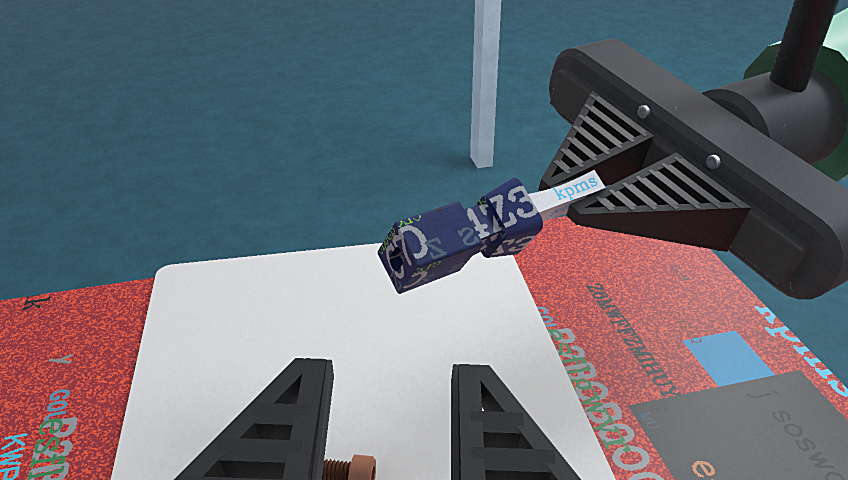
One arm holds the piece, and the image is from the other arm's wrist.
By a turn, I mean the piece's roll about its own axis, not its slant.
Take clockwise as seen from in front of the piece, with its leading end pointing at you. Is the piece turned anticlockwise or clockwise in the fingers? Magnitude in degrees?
clockwise, 22°
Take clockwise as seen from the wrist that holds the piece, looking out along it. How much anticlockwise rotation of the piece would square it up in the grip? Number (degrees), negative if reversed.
-22
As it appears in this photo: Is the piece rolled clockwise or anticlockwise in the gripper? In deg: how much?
clockwise, 22°
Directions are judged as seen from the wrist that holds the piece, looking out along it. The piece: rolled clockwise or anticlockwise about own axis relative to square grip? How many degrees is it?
anticlockwise, 22°
